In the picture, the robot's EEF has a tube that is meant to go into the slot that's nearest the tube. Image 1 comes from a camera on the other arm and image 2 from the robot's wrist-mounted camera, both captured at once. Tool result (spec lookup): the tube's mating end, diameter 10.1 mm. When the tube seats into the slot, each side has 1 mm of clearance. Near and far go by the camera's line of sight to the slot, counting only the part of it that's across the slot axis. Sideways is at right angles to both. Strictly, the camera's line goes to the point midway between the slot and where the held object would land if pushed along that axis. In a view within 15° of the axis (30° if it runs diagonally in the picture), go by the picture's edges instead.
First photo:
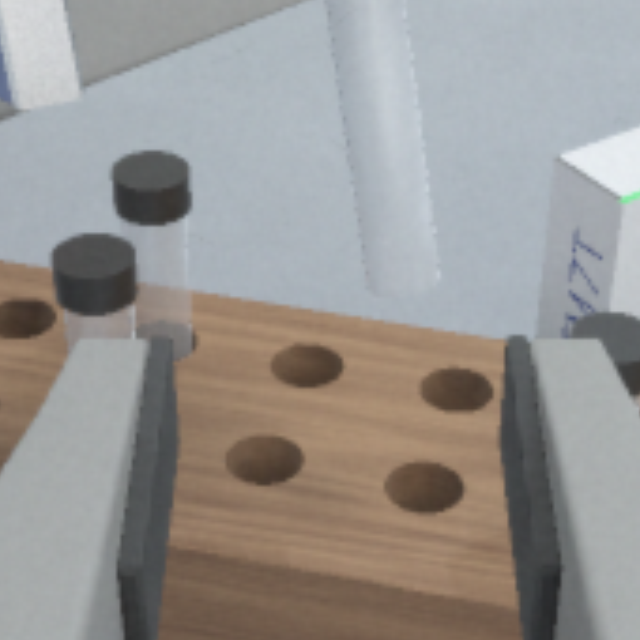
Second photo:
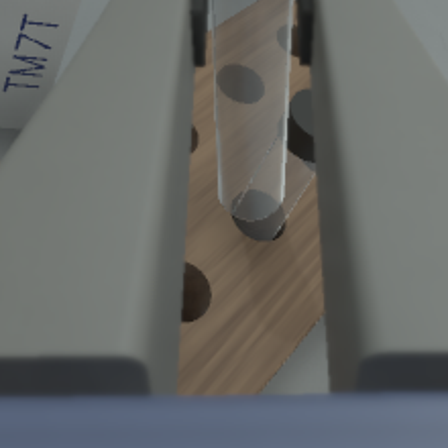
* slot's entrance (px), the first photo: (424, 487)
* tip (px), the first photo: (404, 287)
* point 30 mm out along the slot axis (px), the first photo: (434, 323)
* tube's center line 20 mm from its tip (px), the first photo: (384, 142)
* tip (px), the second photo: (251, 194)
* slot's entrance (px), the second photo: (179, 290)
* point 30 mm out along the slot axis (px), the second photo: (234, 195)
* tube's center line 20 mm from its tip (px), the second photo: (251, 108)
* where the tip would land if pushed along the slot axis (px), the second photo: (178, 317)
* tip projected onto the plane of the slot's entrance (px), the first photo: (394, 496)
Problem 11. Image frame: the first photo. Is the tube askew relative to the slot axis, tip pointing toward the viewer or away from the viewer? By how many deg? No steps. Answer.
17.2° toward
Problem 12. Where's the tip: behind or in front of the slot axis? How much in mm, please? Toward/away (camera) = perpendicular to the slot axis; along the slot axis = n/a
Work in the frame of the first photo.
2.4 mm in front
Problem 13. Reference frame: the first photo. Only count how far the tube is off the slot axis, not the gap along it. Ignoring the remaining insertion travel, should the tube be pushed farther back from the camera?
Yes.
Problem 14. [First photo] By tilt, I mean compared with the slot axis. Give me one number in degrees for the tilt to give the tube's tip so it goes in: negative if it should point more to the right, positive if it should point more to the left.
+10.3°
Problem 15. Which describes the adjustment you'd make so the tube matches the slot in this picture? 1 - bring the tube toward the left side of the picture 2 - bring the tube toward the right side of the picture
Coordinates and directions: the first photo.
2
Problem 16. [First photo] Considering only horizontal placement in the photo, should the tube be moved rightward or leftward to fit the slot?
It should be moved rightward.
